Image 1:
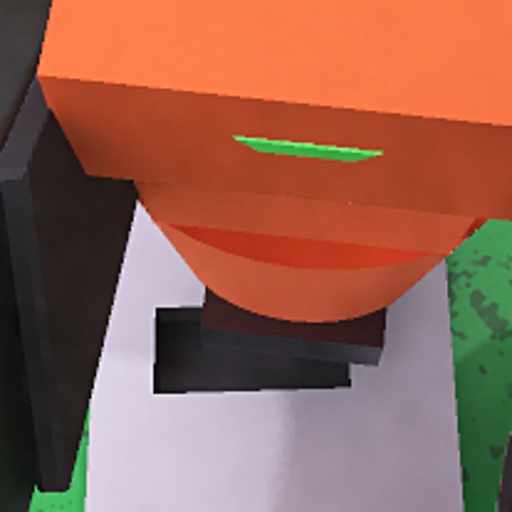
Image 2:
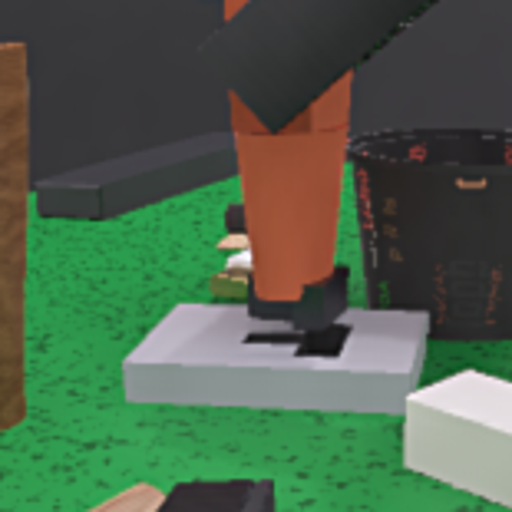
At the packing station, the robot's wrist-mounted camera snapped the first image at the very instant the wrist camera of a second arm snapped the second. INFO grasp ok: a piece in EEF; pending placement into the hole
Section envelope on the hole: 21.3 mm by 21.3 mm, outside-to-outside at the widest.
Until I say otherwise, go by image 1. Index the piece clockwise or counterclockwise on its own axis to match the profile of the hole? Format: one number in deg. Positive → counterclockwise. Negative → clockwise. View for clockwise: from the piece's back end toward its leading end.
7
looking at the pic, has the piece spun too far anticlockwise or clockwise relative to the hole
clockwise
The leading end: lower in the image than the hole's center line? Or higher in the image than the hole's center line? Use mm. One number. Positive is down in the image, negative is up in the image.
-1
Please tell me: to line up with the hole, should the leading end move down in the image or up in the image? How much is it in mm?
1 mm down
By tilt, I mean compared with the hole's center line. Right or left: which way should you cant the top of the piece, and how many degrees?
Left, 3 degrees
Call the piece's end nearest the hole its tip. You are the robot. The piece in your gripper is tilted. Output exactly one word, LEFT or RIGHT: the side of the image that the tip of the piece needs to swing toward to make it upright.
RIGHT
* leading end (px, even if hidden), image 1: [299, 272]
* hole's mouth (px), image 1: [251, 292]
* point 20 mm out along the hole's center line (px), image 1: [240, 241]
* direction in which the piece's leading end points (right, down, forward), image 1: [-0.04, 0.49, 0.87]
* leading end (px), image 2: [294, 318]
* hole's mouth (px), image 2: [295, 338]
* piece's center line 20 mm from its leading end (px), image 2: [293, 225]
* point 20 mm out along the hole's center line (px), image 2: [293, 244]
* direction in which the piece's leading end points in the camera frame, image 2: [-0.02, 0.92, 0.39]
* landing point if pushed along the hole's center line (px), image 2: [294, 330]
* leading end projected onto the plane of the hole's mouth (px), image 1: [299, 278]
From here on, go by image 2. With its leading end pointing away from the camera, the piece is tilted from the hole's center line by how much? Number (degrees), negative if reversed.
-3
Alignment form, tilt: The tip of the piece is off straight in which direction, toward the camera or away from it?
The tip is off straight by 3° toward the camera.
